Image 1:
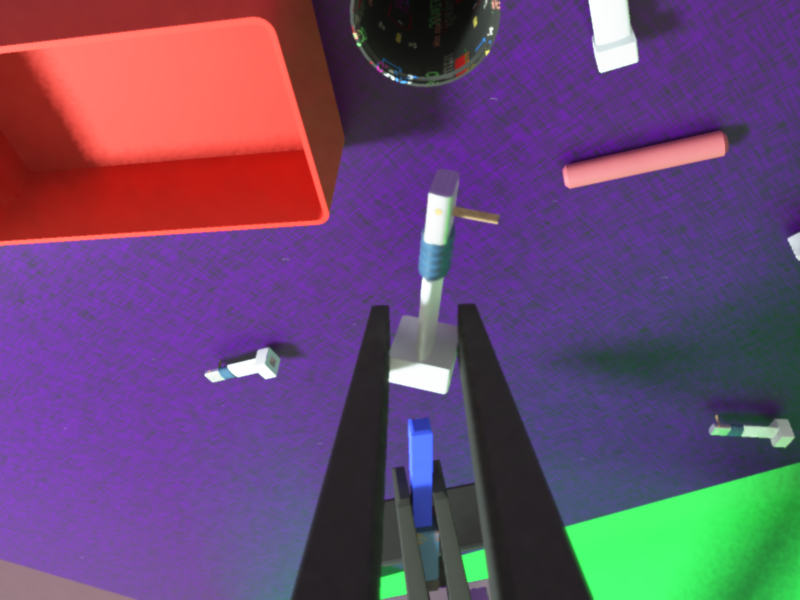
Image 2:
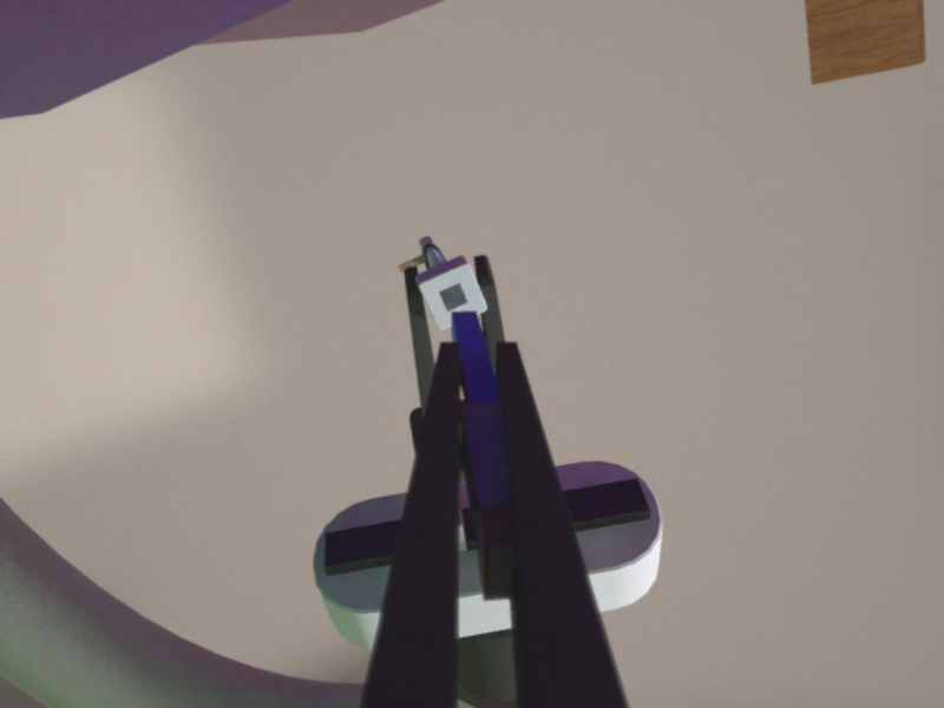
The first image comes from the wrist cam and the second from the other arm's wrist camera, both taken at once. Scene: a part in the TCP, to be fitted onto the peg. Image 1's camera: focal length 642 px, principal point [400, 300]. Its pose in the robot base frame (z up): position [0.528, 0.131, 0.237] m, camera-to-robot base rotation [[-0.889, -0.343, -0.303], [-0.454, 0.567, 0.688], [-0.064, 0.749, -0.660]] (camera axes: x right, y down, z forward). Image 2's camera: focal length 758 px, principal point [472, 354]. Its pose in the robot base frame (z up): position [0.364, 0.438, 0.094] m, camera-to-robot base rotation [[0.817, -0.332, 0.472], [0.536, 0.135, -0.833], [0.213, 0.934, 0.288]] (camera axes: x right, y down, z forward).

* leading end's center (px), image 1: [422, 365]
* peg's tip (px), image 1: [420, 424]
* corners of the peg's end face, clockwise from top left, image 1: [411, 419], [426, 417], [429, 429], [413, 431]
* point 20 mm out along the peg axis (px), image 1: [419, 377]
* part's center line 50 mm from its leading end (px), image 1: [442, 203]
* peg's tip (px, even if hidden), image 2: [463, 321]
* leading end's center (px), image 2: [453, 297]
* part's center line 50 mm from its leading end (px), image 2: [431, 254]
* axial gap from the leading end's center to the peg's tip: 29.0 mm
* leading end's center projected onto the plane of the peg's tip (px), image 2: [462, 338]
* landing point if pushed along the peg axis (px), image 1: [423, 437]
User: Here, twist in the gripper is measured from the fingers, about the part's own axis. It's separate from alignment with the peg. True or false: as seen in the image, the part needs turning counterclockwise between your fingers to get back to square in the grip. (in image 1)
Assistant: True
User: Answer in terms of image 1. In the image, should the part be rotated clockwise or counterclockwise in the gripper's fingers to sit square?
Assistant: counterclockwise
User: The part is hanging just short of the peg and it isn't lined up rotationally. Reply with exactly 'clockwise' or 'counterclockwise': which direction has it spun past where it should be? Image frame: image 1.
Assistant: clockwise
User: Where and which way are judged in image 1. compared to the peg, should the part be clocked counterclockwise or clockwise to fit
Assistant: counterclockwise
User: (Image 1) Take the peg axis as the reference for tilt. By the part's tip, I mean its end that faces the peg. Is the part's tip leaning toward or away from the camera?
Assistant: It's leaning away from the camera.
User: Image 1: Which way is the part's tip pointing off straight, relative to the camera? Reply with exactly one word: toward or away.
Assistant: away
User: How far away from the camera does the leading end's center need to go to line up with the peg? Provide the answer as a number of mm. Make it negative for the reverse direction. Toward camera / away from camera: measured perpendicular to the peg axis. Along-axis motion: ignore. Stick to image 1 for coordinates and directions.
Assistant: 4.7
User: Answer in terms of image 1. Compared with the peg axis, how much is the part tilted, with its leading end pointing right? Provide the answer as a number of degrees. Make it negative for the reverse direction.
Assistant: -5
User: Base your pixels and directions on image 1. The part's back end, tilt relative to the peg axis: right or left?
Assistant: right
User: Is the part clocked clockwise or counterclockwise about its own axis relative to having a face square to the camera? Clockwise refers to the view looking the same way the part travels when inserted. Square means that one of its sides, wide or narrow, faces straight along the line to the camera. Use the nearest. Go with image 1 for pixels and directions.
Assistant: clockwise
